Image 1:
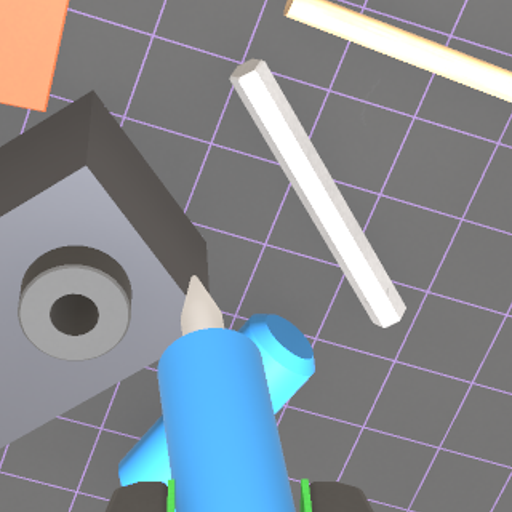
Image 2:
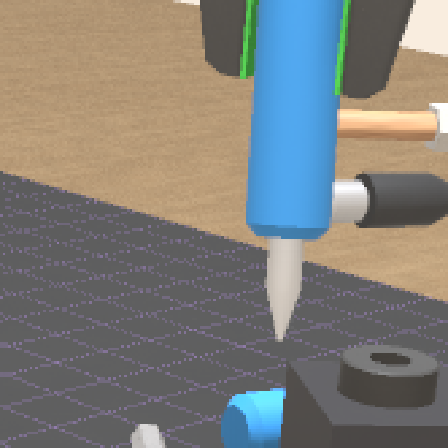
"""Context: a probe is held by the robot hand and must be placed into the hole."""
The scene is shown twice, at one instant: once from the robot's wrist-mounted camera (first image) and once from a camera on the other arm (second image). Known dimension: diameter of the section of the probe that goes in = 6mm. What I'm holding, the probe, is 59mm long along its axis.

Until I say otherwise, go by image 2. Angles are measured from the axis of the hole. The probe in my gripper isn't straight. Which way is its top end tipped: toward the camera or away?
Away from the camera.
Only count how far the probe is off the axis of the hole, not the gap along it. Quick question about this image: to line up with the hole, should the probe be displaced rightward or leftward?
It should be displaced rightward.
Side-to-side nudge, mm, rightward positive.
19.2 mm
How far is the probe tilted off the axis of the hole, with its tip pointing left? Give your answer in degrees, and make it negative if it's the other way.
-2
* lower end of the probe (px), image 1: (194, 277)
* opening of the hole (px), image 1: (74, 314)
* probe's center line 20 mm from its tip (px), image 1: (210, 371)
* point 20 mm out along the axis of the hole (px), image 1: (67, 391)
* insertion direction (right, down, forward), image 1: [-0.02, -0.44, 0.90]
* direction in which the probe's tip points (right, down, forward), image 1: [-0.11, -0.58, 0.81]
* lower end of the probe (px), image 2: (279, 340)
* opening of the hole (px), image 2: (390, 358)
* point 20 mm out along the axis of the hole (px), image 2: (405, 243)
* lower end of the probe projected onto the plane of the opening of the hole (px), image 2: (279, 349)
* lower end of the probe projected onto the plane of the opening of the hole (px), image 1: (193, 272)
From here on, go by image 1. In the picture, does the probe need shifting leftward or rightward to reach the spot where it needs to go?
It needs shifting leftward.
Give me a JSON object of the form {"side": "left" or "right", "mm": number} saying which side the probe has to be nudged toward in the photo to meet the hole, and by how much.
{"side": "left", "mm": 17.6}
